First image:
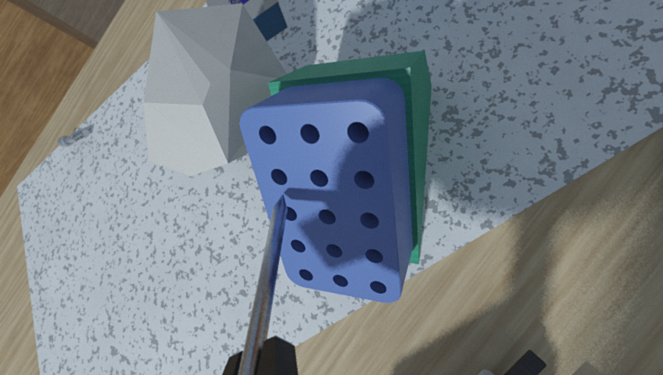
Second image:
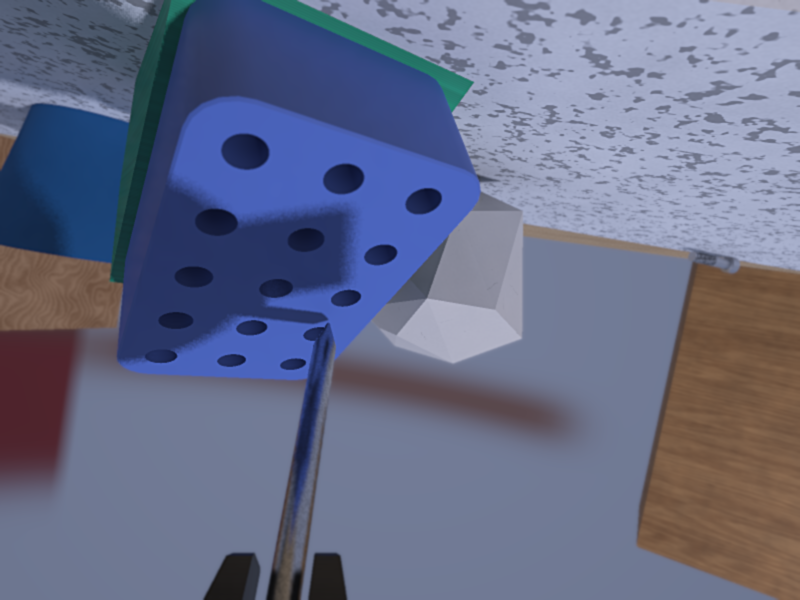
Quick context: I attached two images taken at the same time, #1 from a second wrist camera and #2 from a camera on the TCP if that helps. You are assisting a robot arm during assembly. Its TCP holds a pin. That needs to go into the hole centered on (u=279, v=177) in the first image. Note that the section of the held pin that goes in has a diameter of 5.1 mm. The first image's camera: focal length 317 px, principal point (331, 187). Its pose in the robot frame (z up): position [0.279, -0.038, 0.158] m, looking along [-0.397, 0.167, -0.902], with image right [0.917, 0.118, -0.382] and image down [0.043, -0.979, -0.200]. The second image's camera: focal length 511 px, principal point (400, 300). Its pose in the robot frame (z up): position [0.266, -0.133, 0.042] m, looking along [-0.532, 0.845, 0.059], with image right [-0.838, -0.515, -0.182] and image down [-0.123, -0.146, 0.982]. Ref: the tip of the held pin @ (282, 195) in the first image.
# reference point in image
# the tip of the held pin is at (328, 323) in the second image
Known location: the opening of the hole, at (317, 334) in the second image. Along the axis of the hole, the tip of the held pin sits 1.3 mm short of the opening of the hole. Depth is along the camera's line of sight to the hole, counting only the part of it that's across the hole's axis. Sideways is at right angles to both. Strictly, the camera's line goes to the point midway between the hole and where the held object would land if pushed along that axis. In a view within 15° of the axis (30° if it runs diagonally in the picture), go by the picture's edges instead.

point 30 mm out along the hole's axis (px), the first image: (228, 225)
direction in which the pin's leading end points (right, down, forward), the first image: [0.00, -0.63, 0.78]
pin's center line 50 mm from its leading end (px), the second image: (294, 530)
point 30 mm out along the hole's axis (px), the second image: (334, 453)
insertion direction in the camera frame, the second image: [-0.20, -0.83, 0.52]
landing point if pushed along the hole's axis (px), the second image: (327, 319)
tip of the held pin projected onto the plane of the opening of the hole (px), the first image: (284, 193)
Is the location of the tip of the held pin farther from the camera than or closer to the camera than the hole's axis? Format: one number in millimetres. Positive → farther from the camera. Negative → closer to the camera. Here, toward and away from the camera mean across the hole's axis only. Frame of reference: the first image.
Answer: 4.2
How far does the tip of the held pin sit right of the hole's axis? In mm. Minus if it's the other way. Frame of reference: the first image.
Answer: 5.8
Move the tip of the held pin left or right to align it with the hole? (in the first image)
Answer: left
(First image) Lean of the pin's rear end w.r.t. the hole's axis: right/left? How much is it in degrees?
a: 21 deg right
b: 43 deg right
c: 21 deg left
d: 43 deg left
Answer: a
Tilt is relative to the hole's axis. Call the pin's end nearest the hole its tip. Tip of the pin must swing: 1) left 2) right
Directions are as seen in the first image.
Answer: 2
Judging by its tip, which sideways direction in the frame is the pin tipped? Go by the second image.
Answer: Right
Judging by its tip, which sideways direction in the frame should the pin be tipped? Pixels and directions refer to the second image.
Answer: Left
